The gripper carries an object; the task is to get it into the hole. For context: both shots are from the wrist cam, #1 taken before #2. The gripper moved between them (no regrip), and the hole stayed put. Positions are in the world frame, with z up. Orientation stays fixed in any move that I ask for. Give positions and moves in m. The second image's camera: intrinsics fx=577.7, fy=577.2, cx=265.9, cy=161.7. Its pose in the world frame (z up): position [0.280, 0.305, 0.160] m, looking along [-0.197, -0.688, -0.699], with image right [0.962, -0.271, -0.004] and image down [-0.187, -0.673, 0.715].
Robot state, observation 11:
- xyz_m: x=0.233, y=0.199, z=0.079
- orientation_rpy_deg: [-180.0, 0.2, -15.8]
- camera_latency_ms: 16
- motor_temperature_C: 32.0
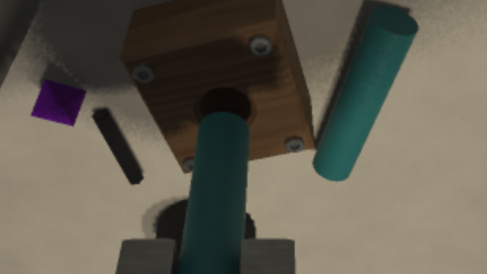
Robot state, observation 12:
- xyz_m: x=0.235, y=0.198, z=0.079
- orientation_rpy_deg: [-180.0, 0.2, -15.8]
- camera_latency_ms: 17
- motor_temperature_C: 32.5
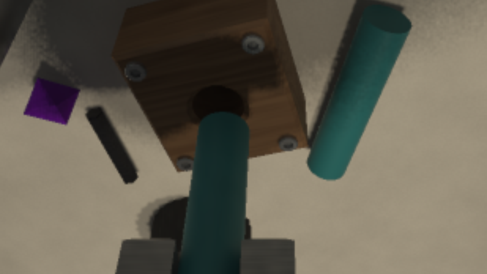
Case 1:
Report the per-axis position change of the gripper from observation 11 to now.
x=0.002, y=-0.001, z=0.000

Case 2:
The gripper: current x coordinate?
0.235 m
